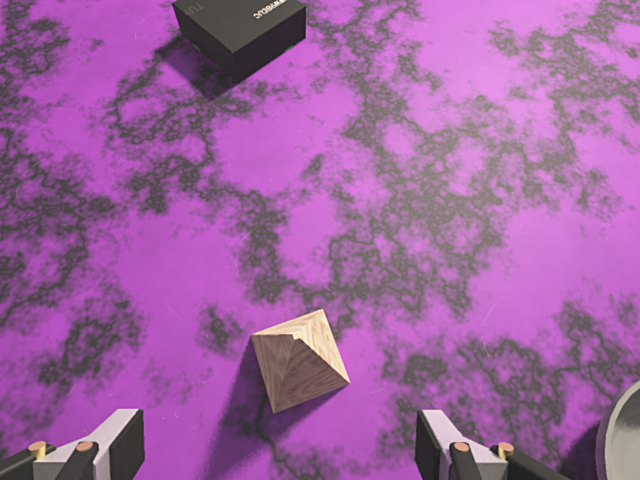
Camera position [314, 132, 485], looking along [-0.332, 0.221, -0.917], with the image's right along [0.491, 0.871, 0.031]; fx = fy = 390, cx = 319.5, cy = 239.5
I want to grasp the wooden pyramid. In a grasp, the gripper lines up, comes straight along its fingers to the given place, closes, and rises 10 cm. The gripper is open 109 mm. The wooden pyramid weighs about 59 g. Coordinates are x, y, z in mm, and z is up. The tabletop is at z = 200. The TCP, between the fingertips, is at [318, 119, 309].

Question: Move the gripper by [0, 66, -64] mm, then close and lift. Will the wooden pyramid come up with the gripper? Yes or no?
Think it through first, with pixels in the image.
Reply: Open fingertips: [295, 366] and [478, 367]
Their height above the table: 45 mm
Way in: a finger hits the wooden pyramid at [287, 363].
Answer: No
